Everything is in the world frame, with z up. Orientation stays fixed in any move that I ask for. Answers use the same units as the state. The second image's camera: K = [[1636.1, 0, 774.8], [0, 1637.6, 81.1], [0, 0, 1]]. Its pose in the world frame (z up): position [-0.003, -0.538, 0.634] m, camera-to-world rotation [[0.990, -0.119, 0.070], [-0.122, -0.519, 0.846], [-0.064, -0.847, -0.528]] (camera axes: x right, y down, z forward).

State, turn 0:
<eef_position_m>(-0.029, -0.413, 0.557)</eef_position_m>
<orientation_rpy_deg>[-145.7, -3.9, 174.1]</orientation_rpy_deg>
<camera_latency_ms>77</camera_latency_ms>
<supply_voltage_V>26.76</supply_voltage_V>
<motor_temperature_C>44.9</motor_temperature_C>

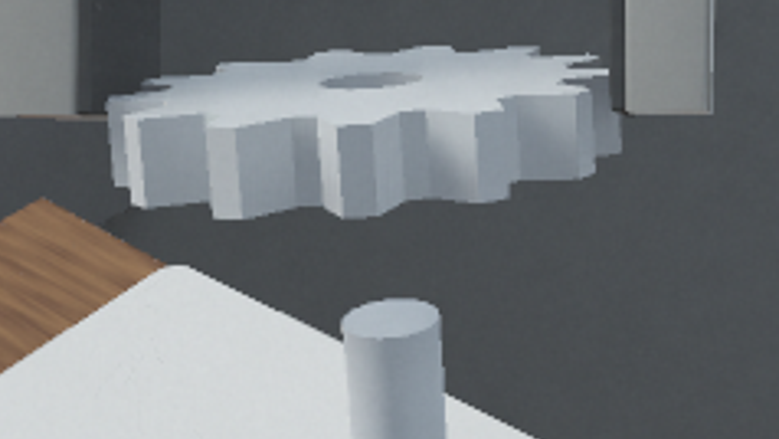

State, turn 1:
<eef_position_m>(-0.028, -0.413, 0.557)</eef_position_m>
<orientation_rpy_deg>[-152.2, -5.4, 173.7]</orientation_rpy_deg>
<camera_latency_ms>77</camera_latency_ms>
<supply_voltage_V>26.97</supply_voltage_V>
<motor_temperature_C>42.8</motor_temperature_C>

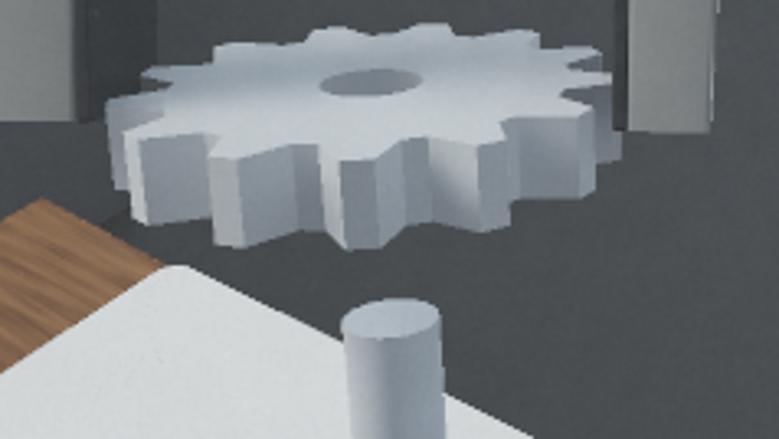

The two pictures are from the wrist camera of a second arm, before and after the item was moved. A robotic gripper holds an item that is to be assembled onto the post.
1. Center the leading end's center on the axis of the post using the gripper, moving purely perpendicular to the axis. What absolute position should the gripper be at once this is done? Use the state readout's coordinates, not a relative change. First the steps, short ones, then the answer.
Now at (-0.028, -0.413, 0.557)
Move by (0.000, 0.001, 0.000)
x: -0.028 + 0.000 = -0.028
y: -0.413 + 0.001 = -0.412
z: 0.557 + 0.000 = 0.557
Answer: (-0.028, -0.412, 0.557)
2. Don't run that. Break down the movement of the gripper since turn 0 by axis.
(0.001, 0.000, 0.000)
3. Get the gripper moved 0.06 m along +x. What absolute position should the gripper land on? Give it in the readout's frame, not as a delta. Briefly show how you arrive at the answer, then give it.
Now at (-0.028, -0.413, 0.557)
Move by (0.060, 0.000, 0.000)
x: -0.028 + 0.060 = 0.032
y: -0.413 + 0.000 = -0.413
z: 0.557 + 0.000 = 0.557
Answer: (0.032, -0.413, 0.557)
